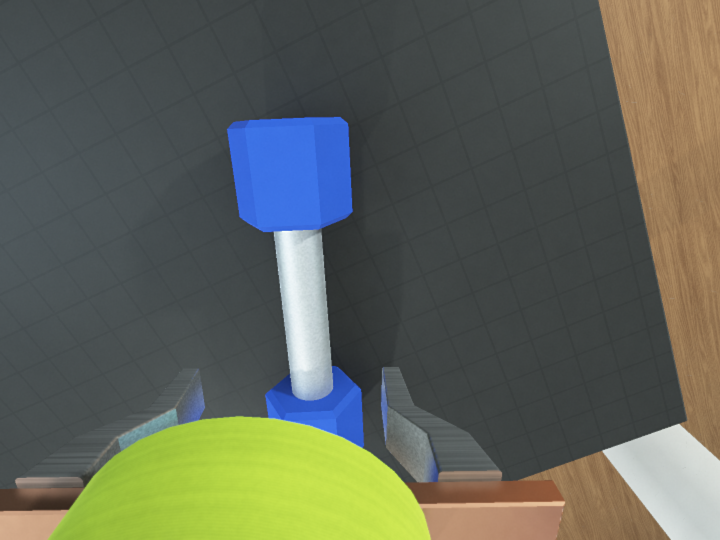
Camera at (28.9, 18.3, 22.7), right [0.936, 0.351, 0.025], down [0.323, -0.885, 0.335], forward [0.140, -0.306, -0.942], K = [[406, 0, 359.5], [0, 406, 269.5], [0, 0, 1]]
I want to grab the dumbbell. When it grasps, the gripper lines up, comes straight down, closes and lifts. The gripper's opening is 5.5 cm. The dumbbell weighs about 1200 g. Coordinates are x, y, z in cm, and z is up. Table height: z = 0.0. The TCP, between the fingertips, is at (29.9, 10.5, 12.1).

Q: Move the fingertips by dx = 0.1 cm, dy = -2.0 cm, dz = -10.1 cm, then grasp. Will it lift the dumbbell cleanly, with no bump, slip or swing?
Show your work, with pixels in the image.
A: Open fingertips: (257, 306) and (357, 306)
Their height above the table: 2.0 cm
Way in: clear.
The fingers overlap it by 1.6 cm from their tips.
Width at the pads: 2.4 cm
Once gripped, the pads press on it head-on.
Weight: about 1200 g
Center of mass: (305, 310), 0.1 cm horizontally from the middle of where it's gripped
The pads can hold that.
Answer: Yes

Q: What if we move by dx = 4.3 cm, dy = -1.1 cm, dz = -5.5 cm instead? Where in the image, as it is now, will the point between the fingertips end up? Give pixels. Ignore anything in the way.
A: (391, 360)
